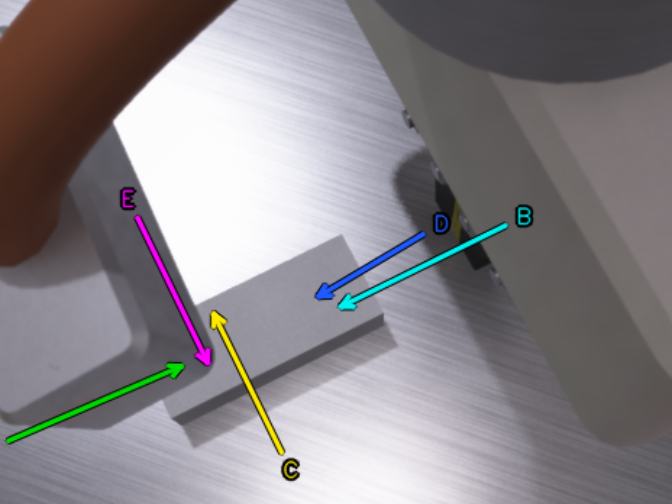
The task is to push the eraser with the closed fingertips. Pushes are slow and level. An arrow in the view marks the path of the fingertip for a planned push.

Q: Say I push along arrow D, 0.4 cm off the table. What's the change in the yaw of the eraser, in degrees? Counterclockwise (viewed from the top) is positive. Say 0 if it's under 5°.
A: 0
